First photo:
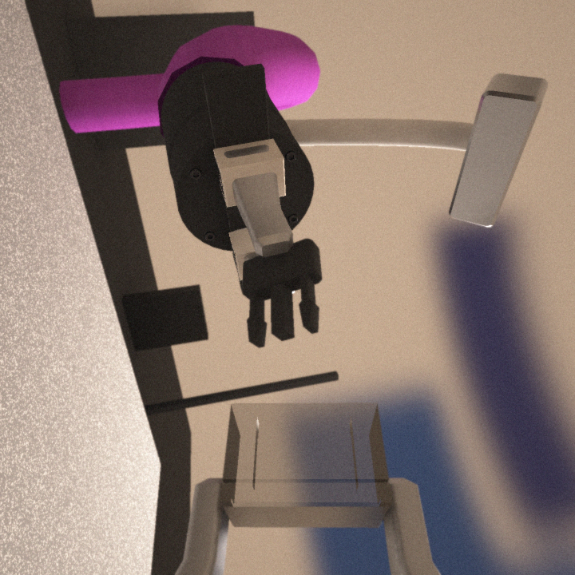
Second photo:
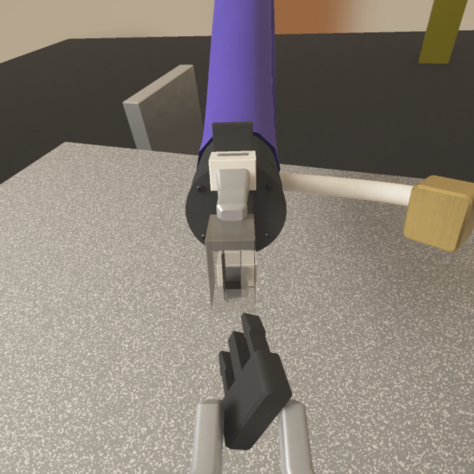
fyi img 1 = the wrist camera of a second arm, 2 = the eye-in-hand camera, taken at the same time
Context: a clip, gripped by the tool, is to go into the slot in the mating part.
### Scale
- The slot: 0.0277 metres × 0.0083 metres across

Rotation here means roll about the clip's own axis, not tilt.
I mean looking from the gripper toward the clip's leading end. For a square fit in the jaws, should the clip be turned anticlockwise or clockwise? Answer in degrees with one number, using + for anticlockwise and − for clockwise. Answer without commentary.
27
